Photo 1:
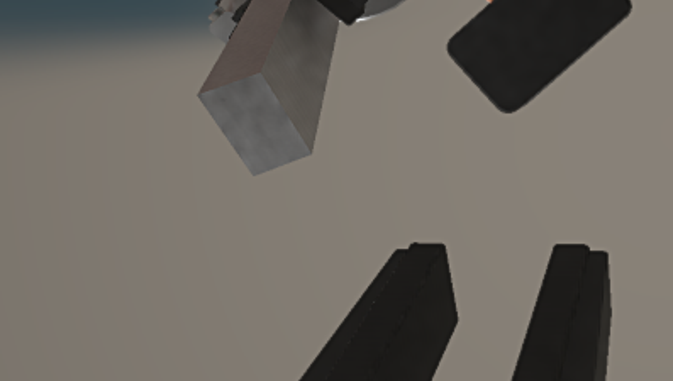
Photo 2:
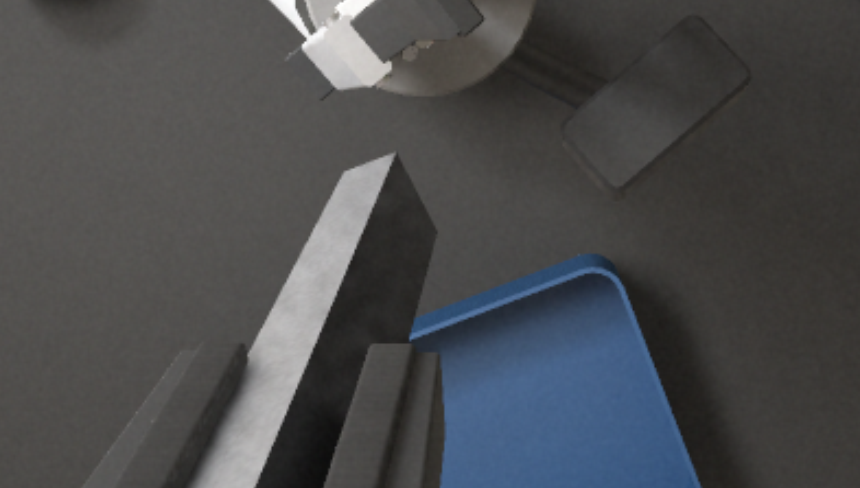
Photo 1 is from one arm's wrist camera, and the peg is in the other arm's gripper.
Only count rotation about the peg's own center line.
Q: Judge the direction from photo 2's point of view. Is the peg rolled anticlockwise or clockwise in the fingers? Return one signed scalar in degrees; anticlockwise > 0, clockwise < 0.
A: 22.2

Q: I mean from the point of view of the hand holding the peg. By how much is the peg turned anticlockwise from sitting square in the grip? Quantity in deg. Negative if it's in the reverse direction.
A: 22.2

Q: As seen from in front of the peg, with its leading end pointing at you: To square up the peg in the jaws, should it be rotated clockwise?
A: no

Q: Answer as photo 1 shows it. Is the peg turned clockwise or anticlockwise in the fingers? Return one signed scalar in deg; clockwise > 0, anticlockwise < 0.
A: 22.2

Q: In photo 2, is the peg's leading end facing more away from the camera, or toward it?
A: away
